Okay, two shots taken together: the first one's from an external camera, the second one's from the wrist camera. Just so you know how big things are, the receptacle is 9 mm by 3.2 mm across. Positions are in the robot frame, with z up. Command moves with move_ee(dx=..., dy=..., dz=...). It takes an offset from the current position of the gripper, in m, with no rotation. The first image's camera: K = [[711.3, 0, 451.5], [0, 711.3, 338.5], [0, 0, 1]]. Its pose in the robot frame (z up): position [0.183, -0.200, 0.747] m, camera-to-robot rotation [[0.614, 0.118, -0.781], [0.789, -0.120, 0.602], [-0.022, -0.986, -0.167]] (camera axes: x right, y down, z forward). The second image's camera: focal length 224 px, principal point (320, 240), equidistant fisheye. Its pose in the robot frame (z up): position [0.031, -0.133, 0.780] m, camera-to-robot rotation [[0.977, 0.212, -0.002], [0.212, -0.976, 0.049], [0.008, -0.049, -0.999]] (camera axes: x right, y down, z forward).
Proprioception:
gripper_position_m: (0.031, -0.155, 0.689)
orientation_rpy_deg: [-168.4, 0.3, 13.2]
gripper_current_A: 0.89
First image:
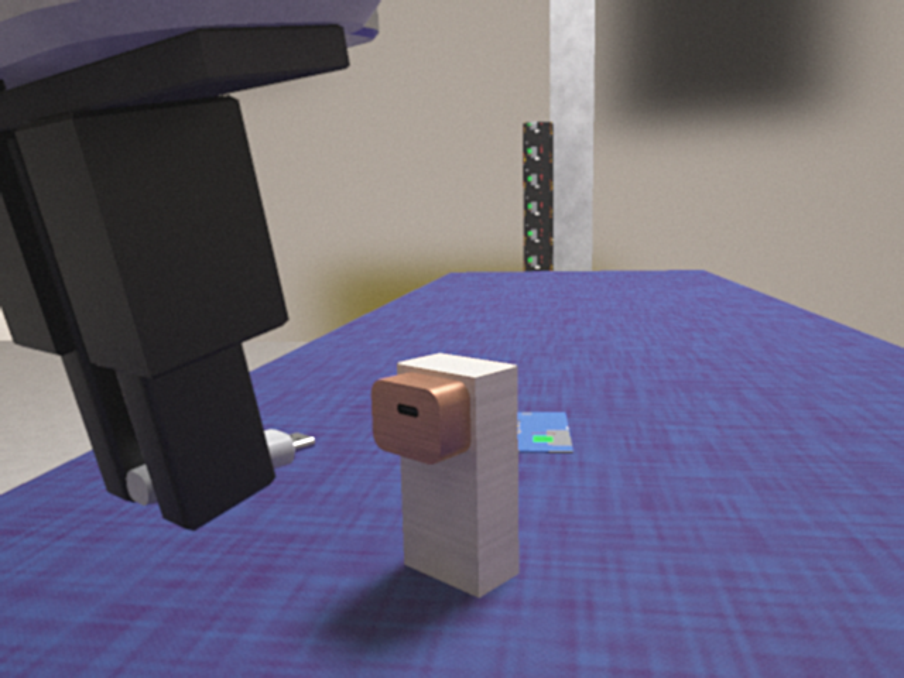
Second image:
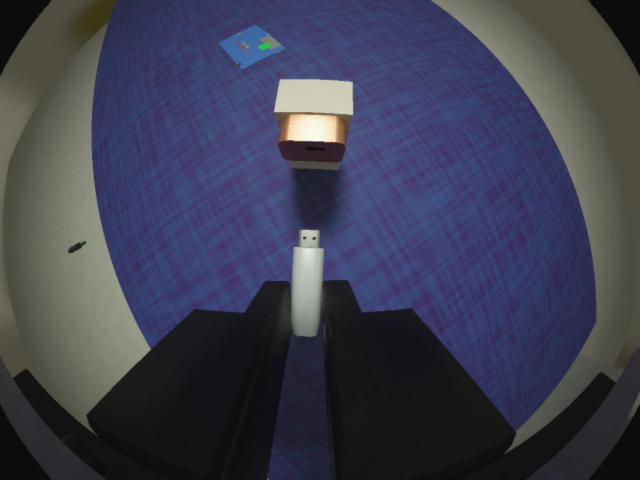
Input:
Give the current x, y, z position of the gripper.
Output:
(0.031, -0.155, 0.689)
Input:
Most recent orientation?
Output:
[-168.4, 0.3, 13.2]
